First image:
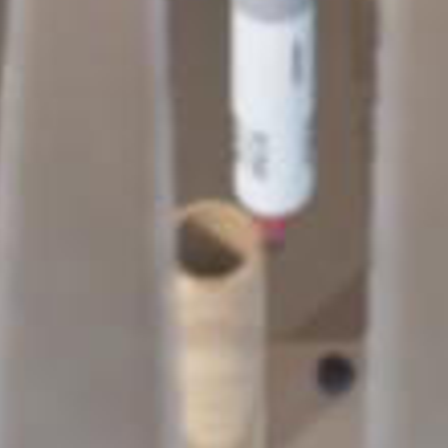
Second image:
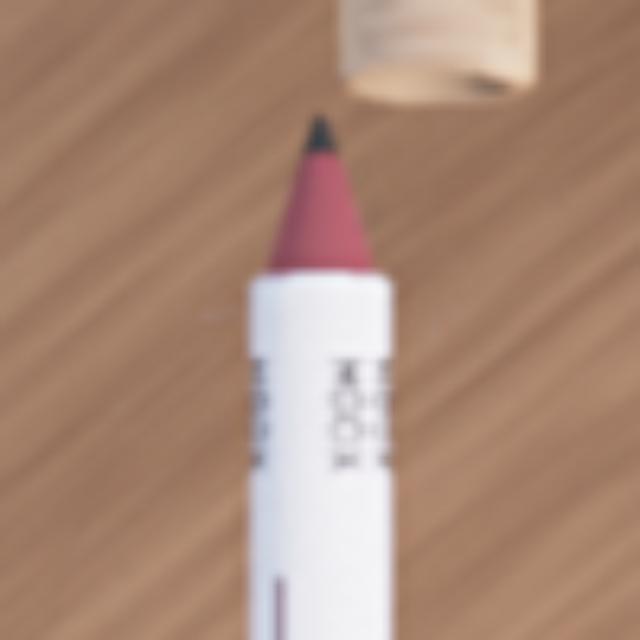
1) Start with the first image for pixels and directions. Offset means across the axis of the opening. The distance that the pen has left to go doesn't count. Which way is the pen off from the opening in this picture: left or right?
right

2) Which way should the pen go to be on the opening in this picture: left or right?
left

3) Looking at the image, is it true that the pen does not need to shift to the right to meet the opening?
Yes

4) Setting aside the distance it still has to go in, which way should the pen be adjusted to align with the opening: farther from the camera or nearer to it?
Farther

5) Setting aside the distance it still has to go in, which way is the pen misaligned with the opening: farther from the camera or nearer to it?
Nearer

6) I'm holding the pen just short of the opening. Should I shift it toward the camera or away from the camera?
I should shift it away from the camera.
